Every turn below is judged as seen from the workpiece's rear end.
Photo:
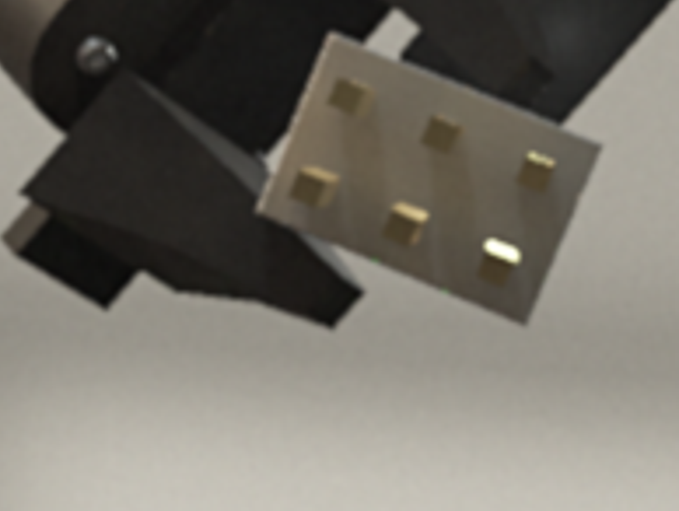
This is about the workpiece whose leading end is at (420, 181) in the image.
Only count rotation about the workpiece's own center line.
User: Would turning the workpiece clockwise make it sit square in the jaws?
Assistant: no

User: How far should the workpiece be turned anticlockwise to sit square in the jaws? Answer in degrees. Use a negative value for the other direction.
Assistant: 18
